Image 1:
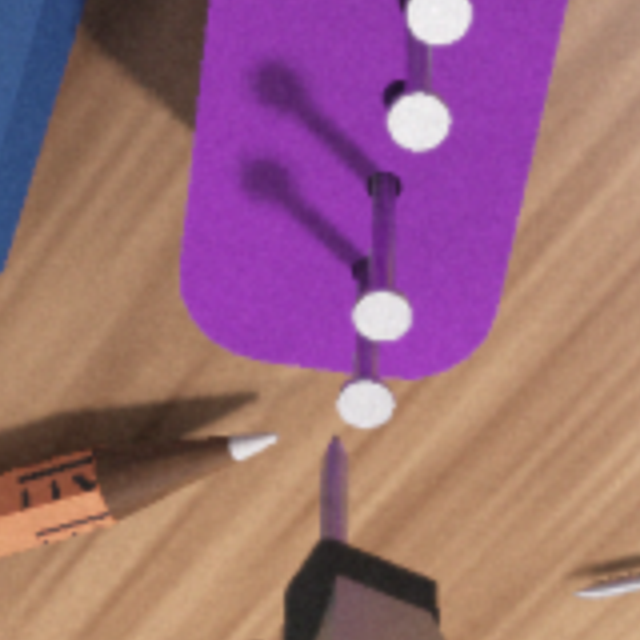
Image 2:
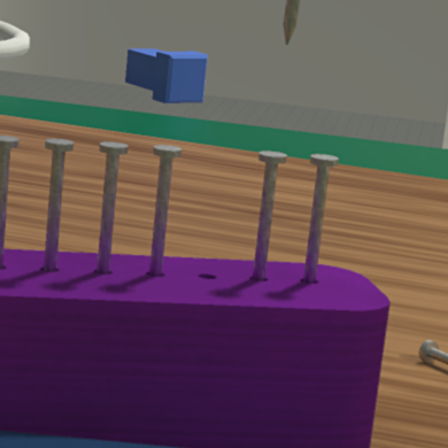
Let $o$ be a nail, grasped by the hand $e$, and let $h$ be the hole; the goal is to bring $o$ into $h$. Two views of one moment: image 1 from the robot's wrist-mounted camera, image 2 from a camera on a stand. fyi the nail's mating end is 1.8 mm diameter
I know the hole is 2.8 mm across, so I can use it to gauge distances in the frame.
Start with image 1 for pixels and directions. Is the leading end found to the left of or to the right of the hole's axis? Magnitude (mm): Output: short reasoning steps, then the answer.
Leading end at [335, 435], hole at [400, 97]
Gap along the axis ≈ 34.7 mm
Pushed straight in, it lands at [346, 174]
Its miss has a component of 52.4 px to the left
Scale that way ≈ 13.02 px/mm
Offset = 52.4 / 13.02 = 4.0 mm
Answer: 4.0 mm left
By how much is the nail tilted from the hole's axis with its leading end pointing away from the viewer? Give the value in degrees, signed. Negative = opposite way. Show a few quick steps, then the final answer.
If it were straight, the nail would be seen about 36° from end-on
It's seen about 38° from end-on
Its back end leans 38 - 36 = 2° away from the viewer, so its leading end points toward the viewer
Answer: -2
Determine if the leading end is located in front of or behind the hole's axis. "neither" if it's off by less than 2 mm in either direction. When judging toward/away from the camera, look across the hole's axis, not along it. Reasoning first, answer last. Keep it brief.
Image 1: leading end at [335, 435], hole at [400, 97]
Image 2: leading end at [286, 44], hole at [207, 276]
Let g be the gap along the axis, d the offset away from image 1's camera, and s the offset to the right in image 1
s ≈ -4.0 mm
In image 1 it looks 21.6 mm out along the axis: 0.45 g + 0.89 d + 0.02 s = 21.6
In image 2 it looks 33.2 mm out along the axis: 0.97 g + 0.09 d + 0.23 s = 33.2
Solving: g = 34.5 mm, d = 6.9 mm
Answer: Behind
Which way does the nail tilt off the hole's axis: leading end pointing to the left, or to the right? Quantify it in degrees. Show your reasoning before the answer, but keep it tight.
Leading end at [335, 435]
10 mm back along its center line: [334, 533]
If it were straight, that would be at [332, 528]
The difference has a component of 2.0 px to the right
At about 16.04 px/mm, that's 2.0 / 16.04 = 0.1 mm
Its back end leans asin(0.1 / 10) = 1° that way, so its leading end points to the left
Answer: 1 deg left
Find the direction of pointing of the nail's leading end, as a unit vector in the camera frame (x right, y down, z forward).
[0.00, -0.68, 0.73]
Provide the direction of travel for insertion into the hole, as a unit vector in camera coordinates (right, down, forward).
[0.01, -0.65, 0.76]
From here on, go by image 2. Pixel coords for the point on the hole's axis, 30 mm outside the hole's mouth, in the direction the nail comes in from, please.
[228, 71]
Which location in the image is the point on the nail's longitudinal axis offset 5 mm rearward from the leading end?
[292, 8]
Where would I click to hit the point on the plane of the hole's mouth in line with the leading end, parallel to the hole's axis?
[259, 284]
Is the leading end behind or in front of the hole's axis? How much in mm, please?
1.3 mm in front
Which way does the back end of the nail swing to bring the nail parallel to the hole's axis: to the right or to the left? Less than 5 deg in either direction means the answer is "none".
none
